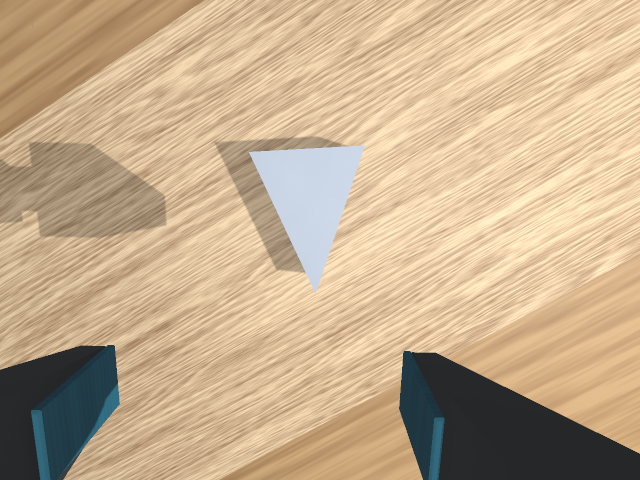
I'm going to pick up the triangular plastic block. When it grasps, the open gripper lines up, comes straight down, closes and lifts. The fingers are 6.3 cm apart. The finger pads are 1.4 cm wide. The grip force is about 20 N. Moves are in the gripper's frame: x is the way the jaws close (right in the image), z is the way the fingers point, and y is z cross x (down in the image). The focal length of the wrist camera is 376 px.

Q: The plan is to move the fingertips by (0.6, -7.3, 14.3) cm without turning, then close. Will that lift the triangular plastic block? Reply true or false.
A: false
